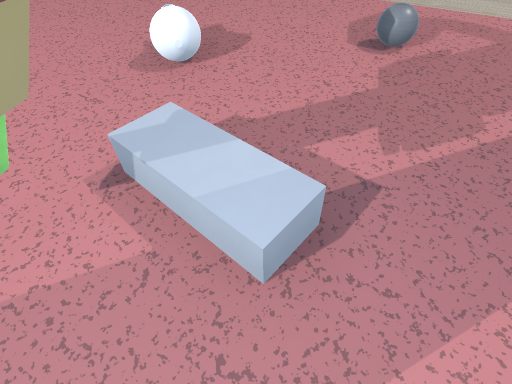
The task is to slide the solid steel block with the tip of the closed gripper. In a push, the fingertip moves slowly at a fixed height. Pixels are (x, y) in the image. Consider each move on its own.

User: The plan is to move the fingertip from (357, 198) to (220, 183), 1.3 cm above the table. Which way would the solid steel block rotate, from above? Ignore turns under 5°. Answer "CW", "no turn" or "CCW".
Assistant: CW

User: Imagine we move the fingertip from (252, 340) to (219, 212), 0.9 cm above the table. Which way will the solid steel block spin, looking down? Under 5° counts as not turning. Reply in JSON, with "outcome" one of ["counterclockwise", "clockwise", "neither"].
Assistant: {"outcome": "counterclockwise"}

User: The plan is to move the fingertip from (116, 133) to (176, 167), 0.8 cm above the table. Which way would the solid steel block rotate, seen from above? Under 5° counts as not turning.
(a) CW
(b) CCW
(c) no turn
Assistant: c

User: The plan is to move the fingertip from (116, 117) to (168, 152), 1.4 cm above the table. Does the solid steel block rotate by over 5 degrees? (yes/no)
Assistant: no

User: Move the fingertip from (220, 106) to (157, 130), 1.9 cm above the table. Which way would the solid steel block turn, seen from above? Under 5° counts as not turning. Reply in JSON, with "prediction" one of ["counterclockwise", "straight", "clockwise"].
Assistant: {"prediction": "counterclockwise"}

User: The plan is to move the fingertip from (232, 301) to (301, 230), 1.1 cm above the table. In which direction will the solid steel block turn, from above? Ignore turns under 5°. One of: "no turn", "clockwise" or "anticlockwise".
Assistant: anticlockwise

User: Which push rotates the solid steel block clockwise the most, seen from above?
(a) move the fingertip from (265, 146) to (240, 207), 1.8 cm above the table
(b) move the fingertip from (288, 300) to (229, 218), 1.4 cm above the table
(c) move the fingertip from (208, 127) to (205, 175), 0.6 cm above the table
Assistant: (a)

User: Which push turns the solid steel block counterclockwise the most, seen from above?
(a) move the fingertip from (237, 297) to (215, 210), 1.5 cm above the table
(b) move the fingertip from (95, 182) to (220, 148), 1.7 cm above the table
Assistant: (a)
